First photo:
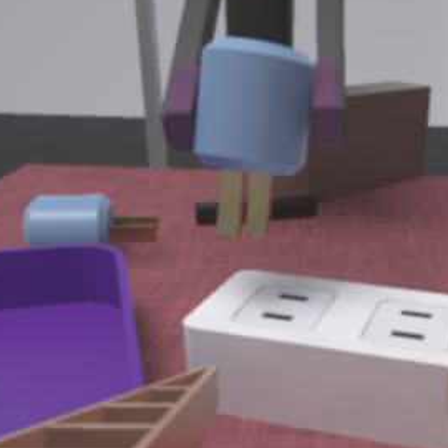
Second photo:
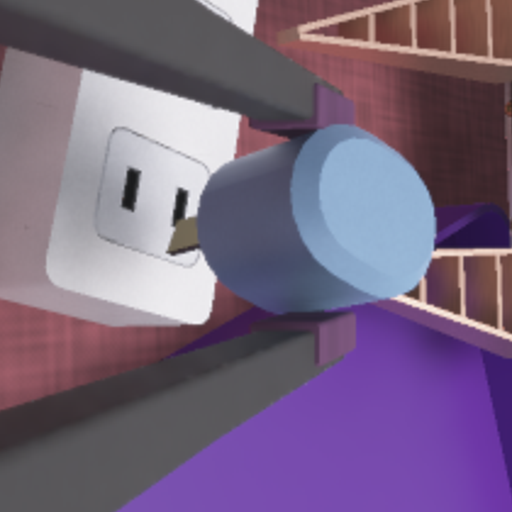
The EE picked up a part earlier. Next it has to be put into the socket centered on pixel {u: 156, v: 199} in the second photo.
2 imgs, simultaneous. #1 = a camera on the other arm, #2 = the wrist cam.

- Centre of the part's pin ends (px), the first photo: (242, 237)
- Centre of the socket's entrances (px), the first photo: (285, 306)
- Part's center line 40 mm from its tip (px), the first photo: (259, 74)
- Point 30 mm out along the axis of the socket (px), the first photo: (285, 193)
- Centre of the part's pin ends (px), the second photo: (203, 254)
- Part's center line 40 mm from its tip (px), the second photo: (352, 215)
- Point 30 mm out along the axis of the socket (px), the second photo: (278, 186)
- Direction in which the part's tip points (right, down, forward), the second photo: [-0.74, 0.17, 0.65]
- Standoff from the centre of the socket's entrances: 16.8 mm
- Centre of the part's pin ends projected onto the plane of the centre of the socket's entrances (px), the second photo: (136, 259)
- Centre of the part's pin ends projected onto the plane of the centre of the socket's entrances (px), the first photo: (244, 297)
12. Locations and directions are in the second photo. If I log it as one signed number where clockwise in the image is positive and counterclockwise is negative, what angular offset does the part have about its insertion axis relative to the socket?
13°
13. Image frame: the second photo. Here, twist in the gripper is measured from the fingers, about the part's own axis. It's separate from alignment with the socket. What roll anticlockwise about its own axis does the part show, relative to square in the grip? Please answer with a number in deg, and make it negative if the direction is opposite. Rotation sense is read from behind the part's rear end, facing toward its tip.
-27
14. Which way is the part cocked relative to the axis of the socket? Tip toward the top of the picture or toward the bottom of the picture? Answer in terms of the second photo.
Down
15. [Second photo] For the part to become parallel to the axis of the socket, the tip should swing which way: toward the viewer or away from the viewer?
Toward
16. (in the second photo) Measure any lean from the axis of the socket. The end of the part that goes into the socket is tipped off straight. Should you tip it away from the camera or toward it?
toward
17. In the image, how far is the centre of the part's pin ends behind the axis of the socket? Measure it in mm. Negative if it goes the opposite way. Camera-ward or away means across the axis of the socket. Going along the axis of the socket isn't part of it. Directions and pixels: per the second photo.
-6.3
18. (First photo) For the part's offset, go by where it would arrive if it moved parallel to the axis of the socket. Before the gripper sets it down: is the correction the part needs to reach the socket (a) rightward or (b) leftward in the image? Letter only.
a
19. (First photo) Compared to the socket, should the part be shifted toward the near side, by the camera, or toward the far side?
Toward the near side, 6.7 mm.
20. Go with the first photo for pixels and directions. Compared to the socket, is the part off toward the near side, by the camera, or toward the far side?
Toward the far side, 6.7 mm.
